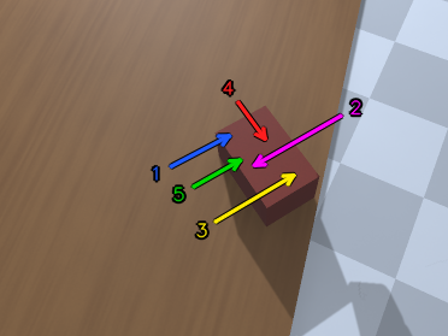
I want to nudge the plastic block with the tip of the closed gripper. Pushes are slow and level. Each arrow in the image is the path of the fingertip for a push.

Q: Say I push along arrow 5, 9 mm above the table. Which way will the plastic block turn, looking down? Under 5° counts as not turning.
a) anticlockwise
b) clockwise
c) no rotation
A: b
